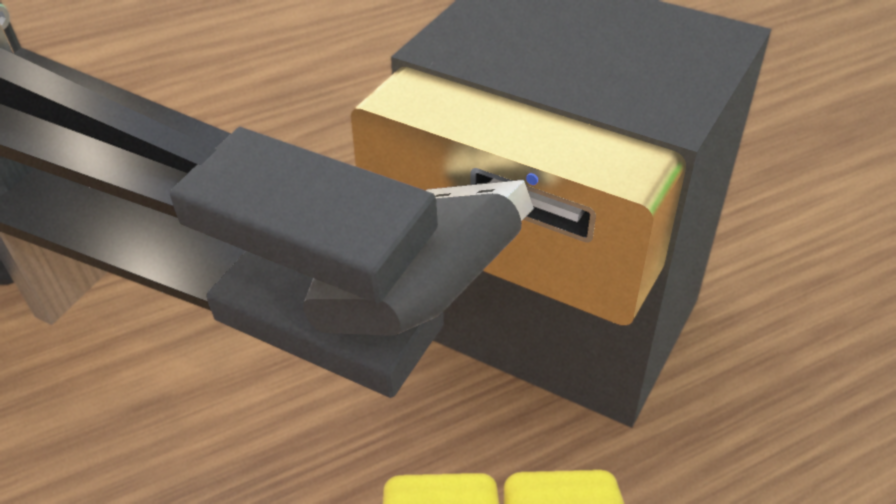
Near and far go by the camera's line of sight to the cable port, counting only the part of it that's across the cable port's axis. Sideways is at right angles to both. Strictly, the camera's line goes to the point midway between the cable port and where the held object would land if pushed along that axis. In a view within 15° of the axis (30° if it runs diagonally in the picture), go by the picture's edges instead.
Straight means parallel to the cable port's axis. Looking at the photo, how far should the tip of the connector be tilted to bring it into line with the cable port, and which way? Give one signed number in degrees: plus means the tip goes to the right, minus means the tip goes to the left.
-5°

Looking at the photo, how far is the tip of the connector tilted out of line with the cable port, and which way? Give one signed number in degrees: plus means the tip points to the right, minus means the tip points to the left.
5°

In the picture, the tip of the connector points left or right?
right

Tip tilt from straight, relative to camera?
4° away from the camera.

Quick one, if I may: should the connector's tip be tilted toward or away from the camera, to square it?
Toward

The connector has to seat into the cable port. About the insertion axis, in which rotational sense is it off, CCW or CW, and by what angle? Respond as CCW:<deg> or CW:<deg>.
CCW:27

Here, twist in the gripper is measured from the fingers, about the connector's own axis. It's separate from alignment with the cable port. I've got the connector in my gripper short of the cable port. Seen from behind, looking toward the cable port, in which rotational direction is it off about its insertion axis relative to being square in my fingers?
Counter-clockwise

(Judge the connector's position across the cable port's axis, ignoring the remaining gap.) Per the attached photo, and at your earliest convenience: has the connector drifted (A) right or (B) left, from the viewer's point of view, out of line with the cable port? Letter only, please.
B

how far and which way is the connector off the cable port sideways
7.6 mm left
